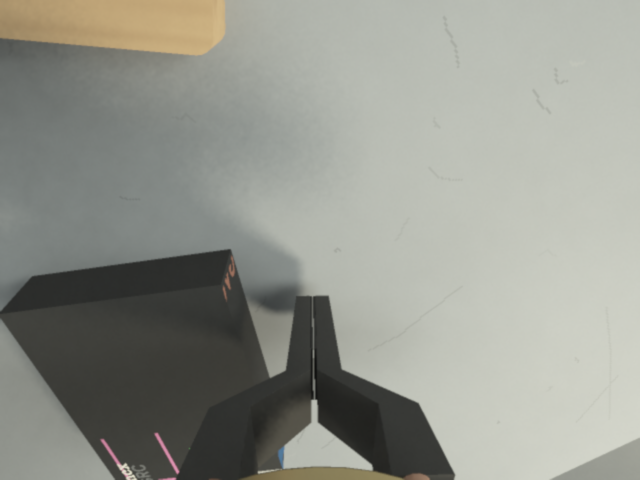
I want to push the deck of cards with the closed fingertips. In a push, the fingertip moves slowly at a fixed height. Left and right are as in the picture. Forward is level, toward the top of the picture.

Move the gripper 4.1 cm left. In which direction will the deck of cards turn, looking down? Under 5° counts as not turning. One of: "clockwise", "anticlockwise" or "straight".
anticlockwise

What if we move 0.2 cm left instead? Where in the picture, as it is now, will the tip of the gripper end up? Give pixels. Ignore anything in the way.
[306, 321]
